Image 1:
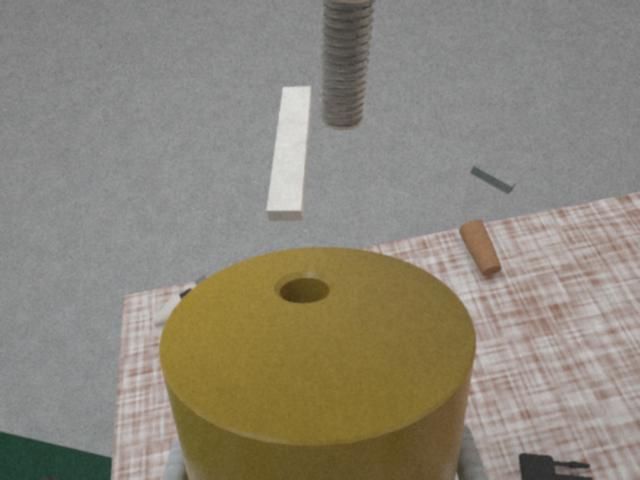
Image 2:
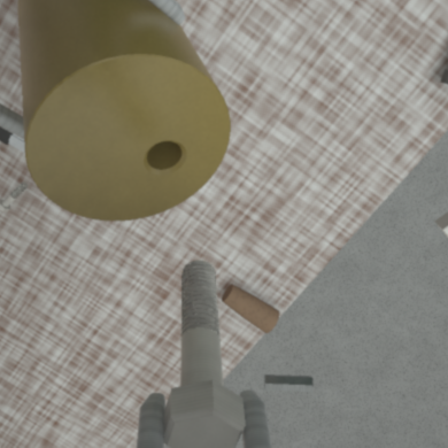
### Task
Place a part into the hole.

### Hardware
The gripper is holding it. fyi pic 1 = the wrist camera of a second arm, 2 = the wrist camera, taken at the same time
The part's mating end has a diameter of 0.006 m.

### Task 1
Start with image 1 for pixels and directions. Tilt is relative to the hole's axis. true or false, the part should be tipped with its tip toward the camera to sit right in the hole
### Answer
true
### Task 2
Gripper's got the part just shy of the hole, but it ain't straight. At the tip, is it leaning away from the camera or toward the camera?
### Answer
Away
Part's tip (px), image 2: [198, 272]
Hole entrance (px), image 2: [165, 158]
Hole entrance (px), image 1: [304, 286]
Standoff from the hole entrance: 21.8 mm
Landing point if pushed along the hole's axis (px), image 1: [342, 263]
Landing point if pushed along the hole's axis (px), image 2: [168, 189]
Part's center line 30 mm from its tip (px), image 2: [203, 438]
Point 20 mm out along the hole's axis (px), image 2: [193, 232]
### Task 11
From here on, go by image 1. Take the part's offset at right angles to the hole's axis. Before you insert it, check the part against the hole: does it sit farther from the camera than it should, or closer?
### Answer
Farther
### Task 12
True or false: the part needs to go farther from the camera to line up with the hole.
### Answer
False
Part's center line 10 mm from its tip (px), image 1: [345, 42]
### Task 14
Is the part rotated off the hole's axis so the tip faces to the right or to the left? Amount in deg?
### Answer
Left, 3 degrees
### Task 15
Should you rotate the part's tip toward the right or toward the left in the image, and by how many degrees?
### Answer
Toward the right, 3°
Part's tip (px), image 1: [340, 119]
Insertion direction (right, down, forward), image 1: [0.03, 0.90, 0.43]
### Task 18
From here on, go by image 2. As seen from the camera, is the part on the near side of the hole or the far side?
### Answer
far
